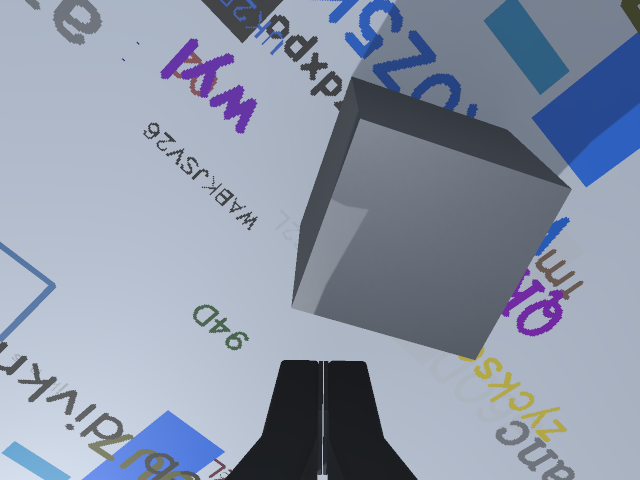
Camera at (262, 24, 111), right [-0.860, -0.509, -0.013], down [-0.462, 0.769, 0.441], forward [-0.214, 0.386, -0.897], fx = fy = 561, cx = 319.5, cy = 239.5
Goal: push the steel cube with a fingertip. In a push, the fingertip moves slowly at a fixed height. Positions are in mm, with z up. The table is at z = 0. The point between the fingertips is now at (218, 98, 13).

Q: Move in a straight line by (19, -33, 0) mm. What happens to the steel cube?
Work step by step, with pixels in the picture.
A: The push goes from (323, 391) to (326, 240).
In the picture, it goes mostly up.
The center of mass is at (409, 210). Projected to the push's height, it's at (407, 202).
The push's line passes left of the center of mass.
Pushing up, left of the center of mass, turns it clockwise.
Answer: It slides, and turns clockwise by about 15° (seen from above).

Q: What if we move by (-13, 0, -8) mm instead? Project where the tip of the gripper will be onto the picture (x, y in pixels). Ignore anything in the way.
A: (369, 390)

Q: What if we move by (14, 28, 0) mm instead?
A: (213, 445)

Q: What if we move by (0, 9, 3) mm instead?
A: (302, 429)

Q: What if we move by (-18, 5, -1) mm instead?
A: (377, 433)
